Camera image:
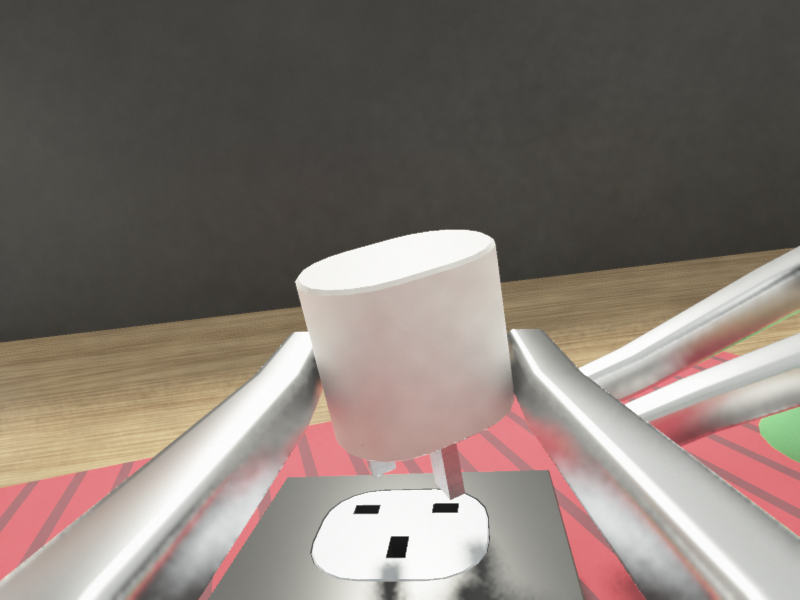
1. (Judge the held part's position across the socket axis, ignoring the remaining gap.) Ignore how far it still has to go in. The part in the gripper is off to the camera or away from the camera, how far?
To the camera, 2.2 mm.
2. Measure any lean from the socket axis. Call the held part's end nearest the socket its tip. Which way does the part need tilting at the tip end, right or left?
Left
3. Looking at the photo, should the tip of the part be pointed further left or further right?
It should be pointed further left.
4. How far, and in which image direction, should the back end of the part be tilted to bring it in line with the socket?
5° to the right
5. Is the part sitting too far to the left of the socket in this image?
No
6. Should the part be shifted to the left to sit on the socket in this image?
Yes
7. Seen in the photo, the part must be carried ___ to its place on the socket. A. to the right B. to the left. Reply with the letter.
B
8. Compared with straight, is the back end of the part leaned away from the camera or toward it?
Toward the camera
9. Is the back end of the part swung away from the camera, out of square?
No
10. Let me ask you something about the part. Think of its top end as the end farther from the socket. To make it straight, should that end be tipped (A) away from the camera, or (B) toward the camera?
A
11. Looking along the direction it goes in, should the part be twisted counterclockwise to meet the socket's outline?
No.
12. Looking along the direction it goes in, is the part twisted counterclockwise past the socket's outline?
Yes.
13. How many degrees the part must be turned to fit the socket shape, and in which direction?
29° clockwise
